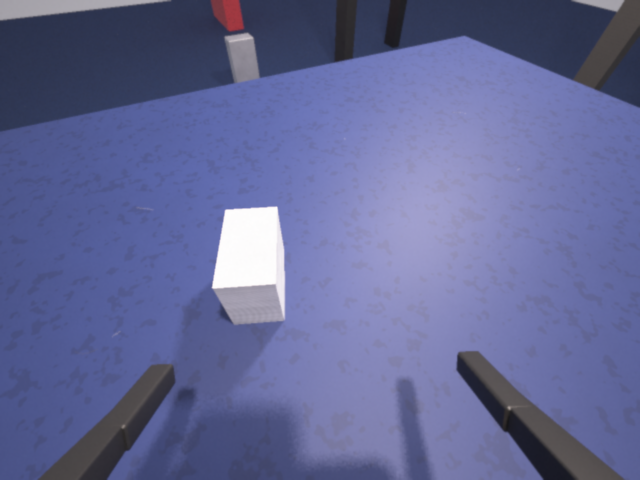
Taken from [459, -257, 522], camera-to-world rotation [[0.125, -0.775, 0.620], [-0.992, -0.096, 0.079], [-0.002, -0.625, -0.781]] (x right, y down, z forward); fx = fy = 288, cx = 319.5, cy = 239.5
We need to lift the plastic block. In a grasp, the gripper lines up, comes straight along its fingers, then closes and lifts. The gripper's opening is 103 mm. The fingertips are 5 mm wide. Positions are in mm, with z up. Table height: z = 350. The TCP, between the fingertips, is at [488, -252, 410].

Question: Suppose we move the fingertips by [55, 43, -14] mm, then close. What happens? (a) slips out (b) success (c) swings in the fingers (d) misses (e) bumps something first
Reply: b

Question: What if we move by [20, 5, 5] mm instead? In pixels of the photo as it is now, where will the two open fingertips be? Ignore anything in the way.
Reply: [179, 315] and [438, 305]

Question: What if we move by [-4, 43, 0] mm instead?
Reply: [58, 368] and [339, 356]

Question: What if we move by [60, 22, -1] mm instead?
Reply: [186, 241] and [390, 234]
